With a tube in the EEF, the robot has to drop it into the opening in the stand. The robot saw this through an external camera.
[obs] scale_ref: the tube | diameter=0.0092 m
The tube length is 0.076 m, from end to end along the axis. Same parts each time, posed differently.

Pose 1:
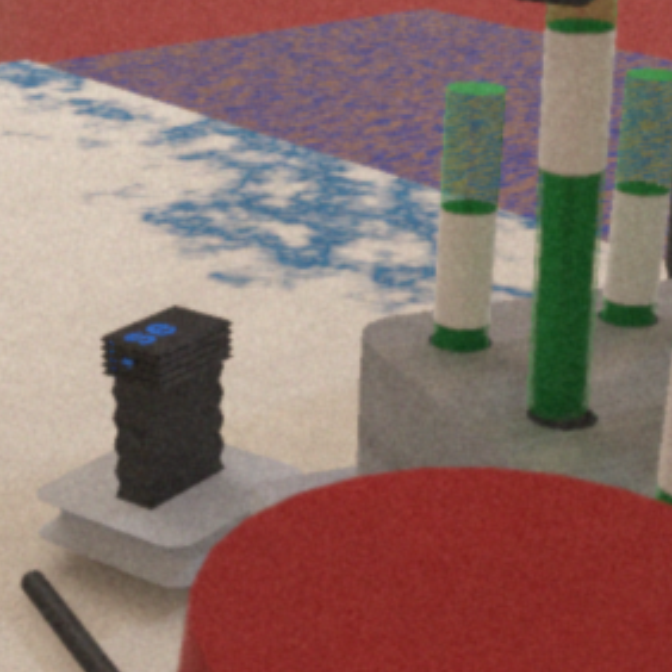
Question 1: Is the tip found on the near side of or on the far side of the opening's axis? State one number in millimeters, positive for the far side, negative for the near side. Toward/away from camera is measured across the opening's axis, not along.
+1.8
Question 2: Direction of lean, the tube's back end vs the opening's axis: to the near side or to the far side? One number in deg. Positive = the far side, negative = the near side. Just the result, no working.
-4
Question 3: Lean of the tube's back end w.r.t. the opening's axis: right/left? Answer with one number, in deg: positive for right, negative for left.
-2
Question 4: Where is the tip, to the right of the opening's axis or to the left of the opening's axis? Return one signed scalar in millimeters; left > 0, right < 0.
+0.8
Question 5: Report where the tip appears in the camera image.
(557, 408)

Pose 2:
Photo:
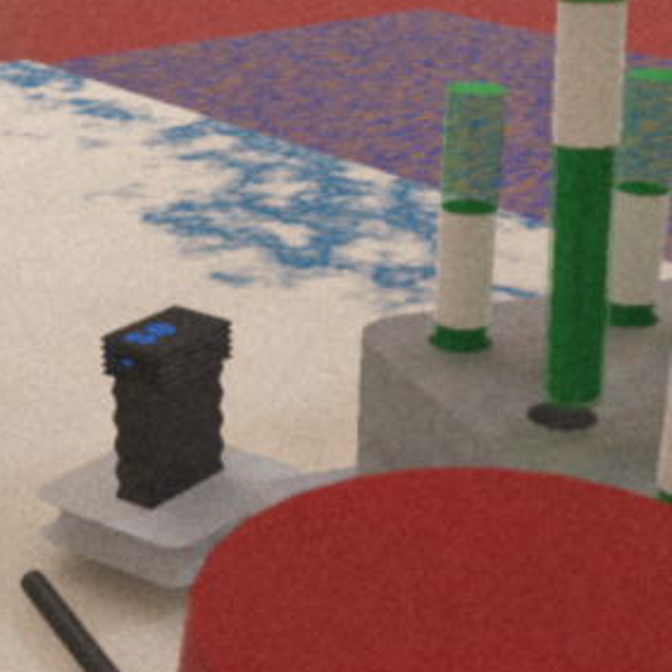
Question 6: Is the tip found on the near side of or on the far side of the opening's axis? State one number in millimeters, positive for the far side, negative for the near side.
-0.5
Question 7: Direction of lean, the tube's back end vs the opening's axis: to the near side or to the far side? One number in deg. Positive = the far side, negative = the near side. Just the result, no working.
+5
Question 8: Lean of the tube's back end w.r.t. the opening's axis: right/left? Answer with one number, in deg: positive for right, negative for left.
-3
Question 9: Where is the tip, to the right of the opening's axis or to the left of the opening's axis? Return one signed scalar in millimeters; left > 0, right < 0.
-1.5
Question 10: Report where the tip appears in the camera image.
(573, 401)

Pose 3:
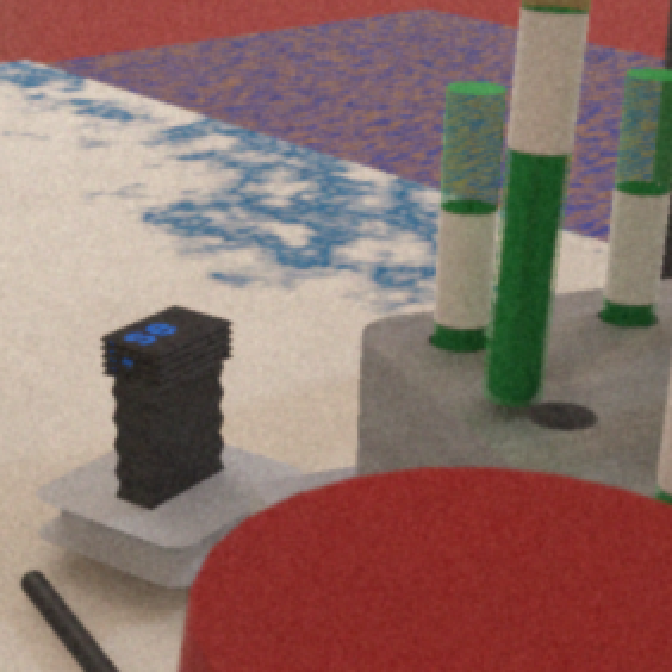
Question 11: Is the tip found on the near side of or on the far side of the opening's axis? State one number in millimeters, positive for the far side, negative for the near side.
+3.3
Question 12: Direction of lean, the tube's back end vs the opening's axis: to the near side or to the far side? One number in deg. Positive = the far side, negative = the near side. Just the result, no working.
+4
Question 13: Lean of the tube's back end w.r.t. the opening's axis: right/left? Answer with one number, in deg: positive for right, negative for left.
+2
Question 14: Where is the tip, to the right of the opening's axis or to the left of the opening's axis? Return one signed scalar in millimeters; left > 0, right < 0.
+7.7
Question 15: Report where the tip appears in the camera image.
(511, 397)

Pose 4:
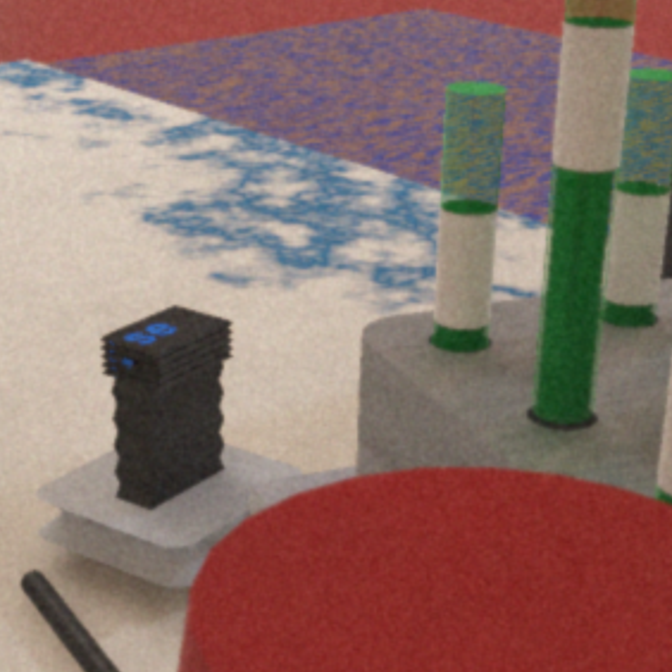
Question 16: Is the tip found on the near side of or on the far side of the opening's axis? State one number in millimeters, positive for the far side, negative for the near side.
0.0
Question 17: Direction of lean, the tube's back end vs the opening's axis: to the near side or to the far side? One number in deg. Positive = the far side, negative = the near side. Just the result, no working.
0
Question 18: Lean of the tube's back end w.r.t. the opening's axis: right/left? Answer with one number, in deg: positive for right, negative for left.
0
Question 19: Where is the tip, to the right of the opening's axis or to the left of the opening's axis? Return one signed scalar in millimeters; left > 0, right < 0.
0.0
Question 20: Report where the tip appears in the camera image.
(562, 412)

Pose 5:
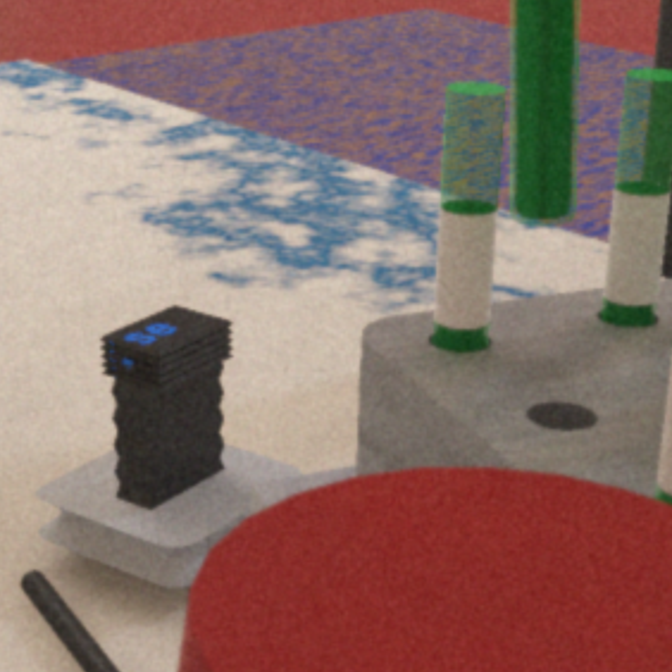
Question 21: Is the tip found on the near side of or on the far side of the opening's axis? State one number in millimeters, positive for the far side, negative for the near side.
+0.4
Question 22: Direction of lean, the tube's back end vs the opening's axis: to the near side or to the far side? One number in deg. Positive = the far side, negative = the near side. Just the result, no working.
+1
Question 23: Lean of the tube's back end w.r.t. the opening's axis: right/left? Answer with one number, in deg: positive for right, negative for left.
-4
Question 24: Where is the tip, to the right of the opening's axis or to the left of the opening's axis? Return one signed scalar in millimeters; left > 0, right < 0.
+5.3
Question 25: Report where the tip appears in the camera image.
(543, 218)

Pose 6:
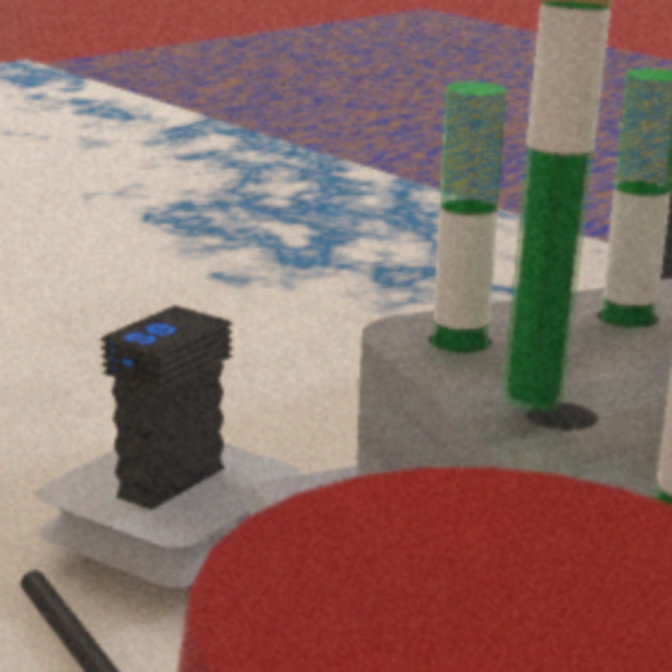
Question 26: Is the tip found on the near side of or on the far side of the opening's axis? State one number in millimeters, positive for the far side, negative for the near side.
-0.8
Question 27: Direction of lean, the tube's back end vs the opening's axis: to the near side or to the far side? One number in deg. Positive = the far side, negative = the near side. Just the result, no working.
+3
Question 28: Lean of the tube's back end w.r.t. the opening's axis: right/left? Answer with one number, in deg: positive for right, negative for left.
+1
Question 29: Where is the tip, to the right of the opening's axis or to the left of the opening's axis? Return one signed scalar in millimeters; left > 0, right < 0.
+4.6
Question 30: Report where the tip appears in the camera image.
(532, 401)

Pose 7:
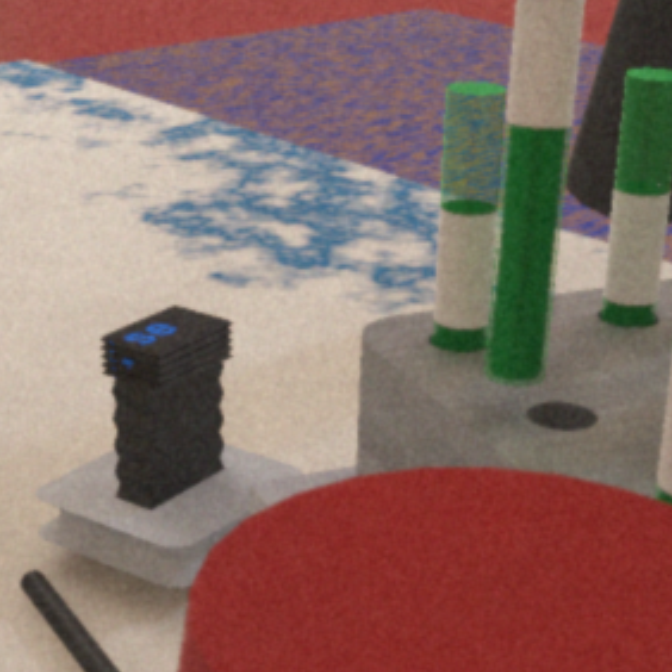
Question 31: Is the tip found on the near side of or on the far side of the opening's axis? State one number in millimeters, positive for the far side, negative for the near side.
+2.7
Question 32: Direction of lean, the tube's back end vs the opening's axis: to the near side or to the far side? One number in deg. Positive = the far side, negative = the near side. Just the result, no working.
+6
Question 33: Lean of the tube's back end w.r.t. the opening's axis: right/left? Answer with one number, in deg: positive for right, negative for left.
+1
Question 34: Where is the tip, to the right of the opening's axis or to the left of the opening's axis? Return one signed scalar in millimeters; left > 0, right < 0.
+7.6
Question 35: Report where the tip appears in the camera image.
(514, 378)

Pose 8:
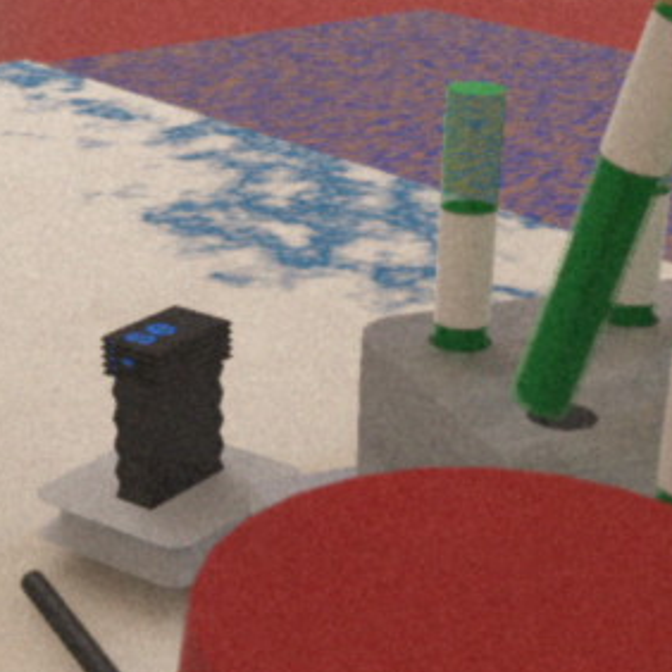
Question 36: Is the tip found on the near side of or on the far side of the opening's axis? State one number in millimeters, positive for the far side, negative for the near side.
-10.5
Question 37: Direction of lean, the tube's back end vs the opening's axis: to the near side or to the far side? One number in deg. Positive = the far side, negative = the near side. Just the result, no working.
-5
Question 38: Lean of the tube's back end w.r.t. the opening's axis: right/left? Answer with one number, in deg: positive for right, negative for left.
+14
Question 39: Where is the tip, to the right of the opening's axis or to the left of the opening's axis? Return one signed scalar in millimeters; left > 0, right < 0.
+3.4
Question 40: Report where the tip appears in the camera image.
(539, 402)
